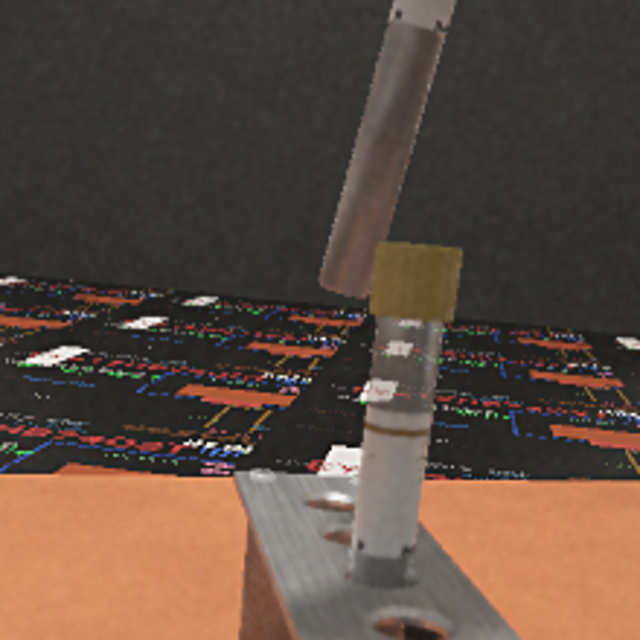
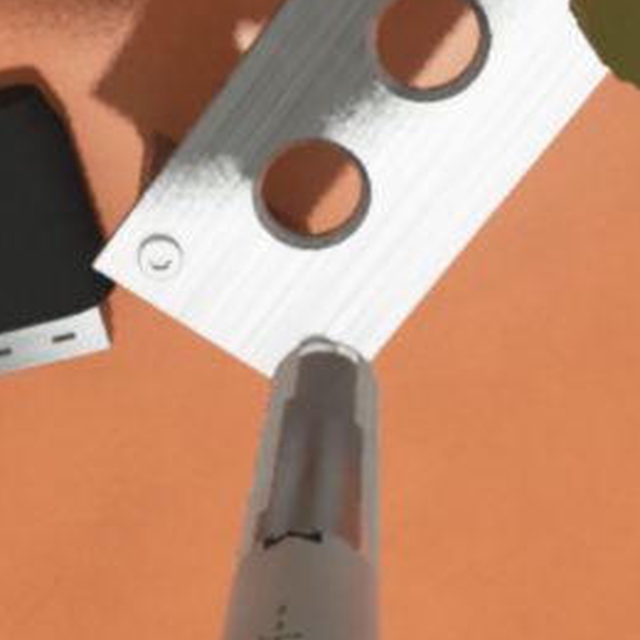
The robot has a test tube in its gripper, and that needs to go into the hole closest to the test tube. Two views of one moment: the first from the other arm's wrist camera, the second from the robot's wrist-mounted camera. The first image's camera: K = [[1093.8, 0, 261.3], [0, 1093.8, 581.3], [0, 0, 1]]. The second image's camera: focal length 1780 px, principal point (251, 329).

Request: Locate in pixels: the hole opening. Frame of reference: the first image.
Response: (332, 501)

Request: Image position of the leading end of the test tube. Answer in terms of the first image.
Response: (343, 291)

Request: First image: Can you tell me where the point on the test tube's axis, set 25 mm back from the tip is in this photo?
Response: (381, 155)

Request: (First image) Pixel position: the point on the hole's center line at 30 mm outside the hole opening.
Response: (347, 351)

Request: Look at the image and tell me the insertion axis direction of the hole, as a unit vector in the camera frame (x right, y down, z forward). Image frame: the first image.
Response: [-0.08, 0.94, 0.34]

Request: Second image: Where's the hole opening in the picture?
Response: (311, 195)

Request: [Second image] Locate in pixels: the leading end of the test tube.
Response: (324, 389)

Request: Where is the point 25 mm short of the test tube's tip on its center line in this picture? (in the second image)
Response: (315, 487)

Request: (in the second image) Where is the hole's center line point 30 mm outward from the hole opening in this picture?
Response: (326, 307)

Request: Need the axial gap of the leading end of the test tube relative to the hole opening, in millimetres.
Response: 40.7

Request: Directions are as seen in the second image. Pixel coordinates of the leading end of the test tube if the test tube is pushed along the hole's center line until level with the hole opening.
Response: (305, 223)

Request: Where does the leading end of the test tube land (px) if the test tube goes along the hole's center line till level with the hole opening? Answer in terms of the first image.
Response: (322, 497)

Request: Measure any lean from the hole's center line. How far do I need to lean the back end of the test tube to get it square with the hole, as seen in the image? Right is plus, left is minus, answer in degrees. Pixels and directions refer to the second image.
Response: 4°

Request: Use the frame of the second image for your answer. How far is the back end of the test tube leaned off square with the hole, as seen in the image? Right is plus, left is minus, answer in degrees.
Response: -4°

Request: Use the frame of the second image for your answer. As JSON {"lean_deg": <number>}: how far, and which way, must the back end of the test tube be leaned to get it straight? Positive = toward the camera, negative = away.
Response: {"lean_deg": -10}

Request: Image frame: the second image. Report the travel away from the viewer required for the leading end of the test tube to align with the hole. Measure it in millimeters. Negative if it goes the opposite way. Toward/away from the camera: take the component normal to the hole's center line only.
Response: -3.3
